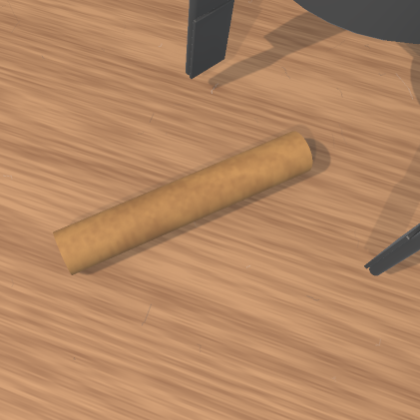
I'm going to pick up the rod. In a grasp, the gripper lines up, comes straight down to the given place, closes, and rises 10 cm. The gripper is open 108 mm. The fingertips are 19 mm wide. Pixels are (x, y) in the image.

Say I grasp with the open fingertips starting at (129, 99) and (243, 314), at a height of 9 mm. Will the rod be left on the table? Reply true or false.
false
